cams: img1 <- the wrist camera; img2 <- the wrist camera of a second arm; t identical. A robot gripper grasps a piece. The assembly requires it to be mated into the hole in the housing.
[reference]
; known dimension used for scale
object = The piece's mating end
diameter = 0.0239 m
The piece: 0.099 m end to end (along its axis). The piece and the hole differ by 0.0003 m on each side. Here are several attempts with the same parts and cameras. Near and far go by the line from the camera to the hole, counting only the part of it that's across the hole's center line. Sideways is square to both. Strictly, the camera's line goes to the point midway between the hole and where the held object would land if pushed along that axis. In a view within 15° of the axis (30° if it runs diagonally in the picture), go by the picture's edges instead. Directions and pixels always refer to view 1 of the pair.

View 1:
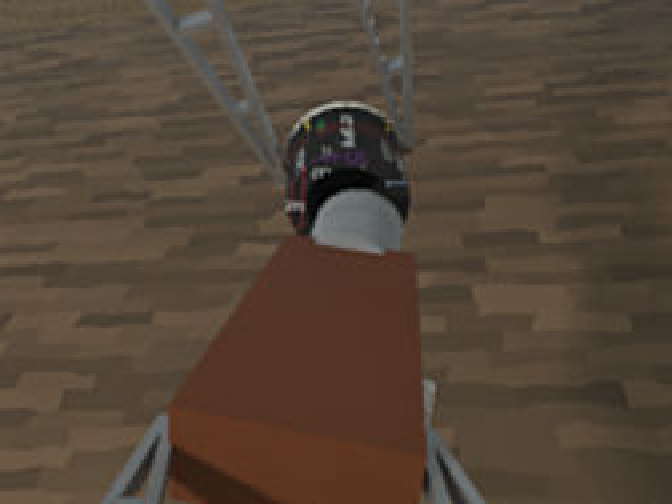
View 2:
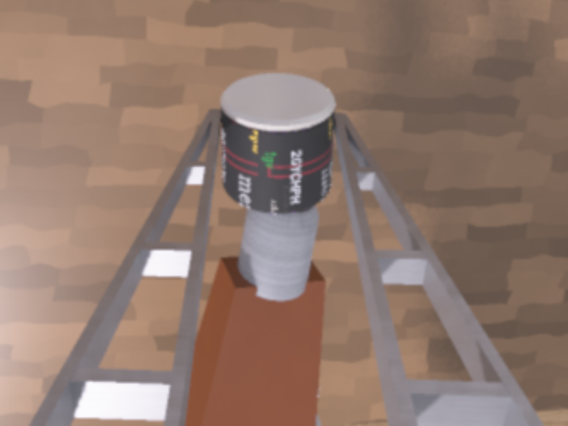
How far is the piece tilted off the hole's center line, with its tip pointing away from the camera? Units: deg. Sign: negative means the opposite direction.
6

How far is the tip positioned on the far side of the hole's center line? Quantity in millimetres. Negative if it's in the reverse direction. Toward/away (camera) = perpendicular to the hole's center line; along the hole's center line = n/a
1
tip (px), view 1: (361, 221)
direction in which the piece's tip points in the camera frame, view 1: [0.25, -0.48, 0.84]

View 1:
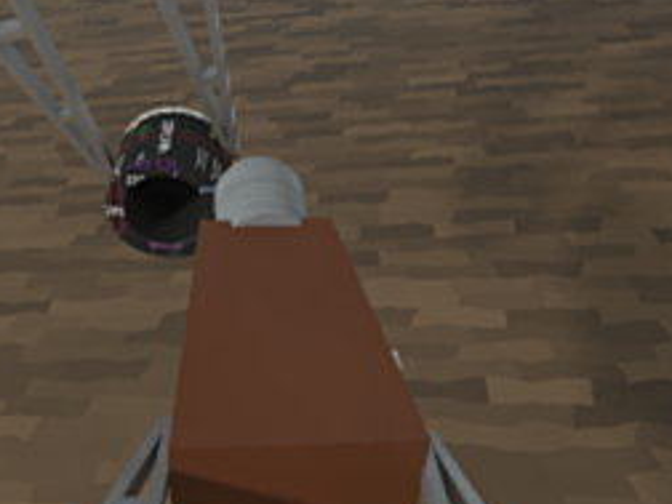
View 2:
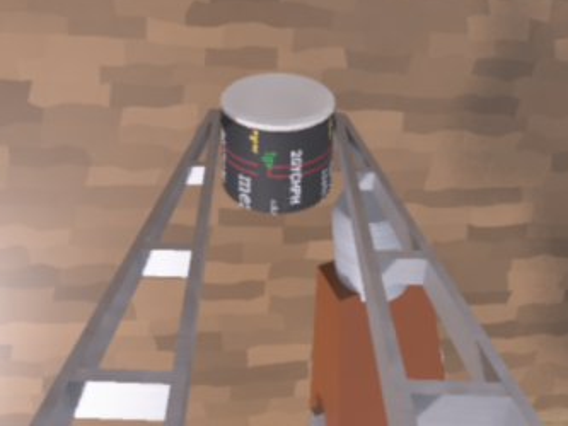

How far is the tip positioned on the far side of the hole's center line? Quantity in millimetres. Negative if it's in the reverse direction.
-17
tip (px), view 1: (257, 186)
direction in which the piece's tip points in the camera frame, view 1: [-0.06, -0.59, 0.80]

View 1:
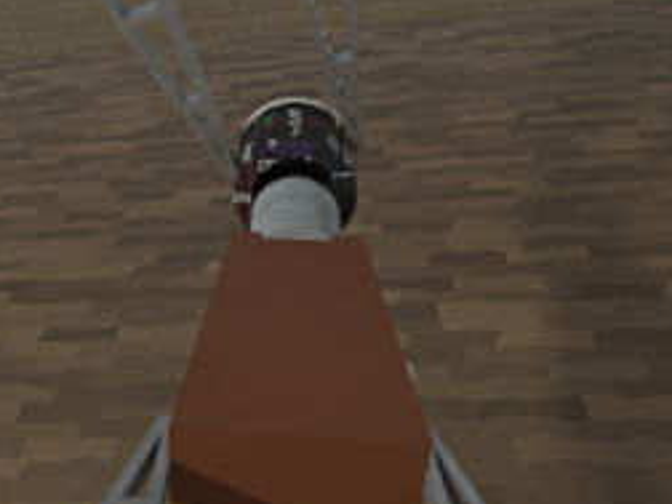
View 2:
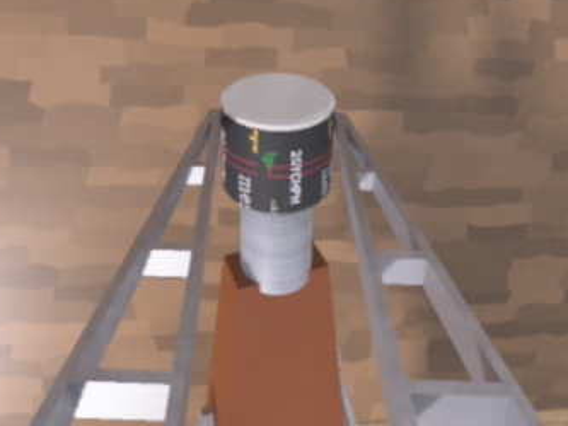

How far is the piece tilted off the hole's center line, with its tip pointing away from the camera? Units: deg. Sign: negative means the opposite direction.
0

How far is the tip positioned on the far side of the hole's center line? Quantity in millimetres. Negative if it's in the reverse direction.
0
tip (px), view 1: (295, 207)
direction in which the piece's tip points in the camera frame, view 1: [0.05, -0.52, 0.85]

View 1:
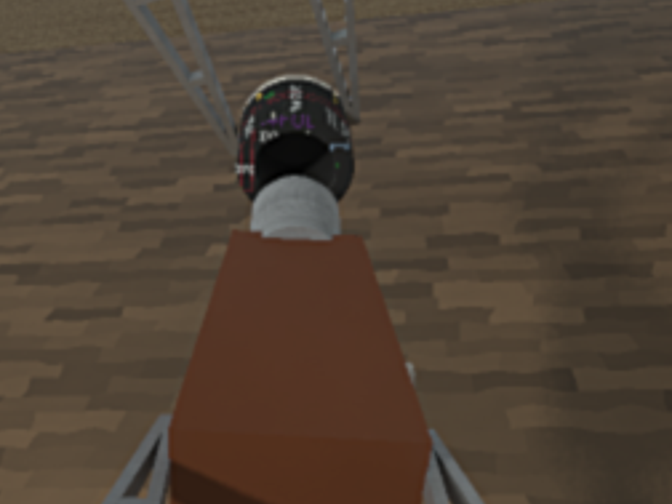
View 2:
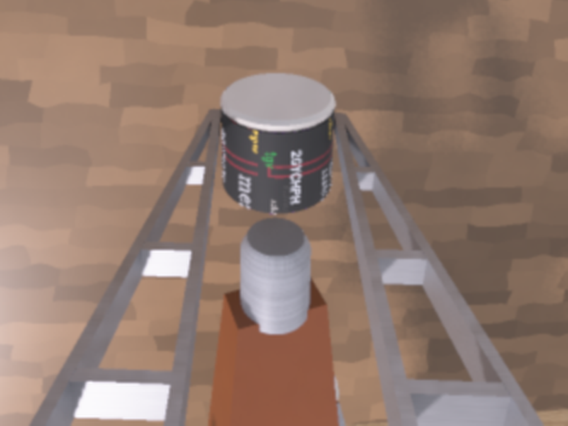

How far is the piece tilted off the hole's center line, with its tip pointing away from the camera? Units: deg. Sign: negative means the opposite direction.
0

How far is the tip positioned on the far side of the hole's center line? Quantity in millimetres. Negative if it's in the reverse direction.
0
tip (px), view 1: (295, 207)
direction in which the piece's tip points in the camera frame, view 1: [0.05, -0.53, 0.85]

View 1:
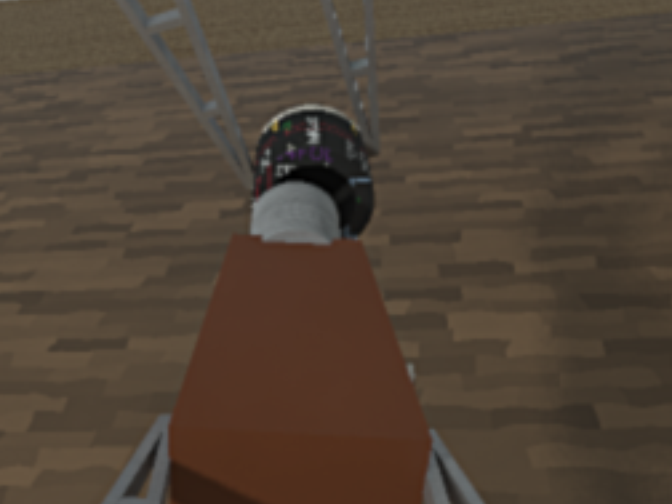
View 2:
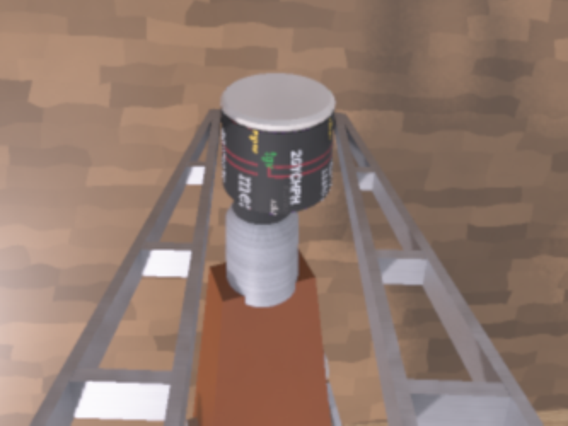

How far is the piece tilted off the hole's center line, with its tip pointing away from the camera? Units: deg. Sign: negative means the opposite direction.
0

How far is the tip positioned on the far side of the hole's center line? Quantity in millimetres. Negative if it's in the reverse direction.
-1
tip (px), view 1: (294, 212)
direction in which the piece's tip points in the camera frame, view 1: [0.05, -0.51, 0.86]

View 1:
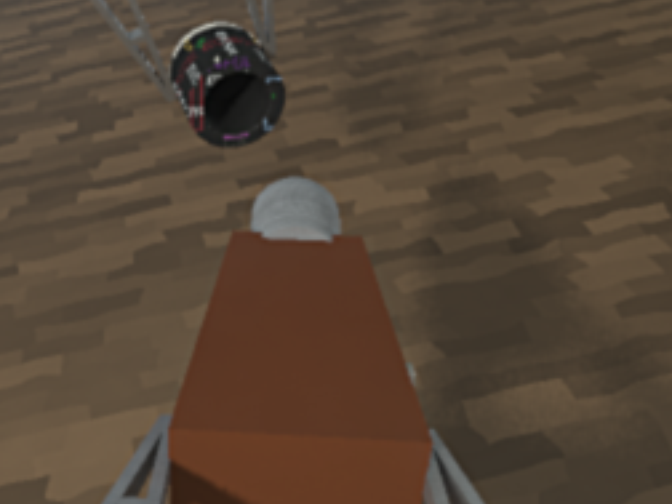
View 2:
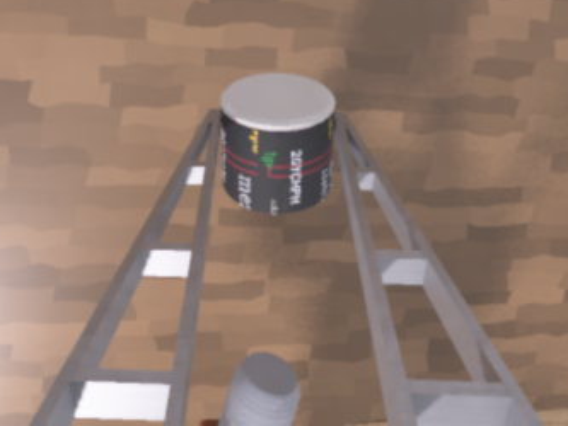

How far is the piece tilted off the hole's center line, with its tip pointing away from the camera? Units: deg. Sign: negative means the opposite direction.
12

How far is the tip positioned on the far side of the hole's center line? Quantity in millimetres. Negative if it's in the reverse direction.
-7
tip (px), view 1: (295, 207)
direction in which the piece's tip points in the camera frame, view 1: [0.05, -0.52, 0.85]
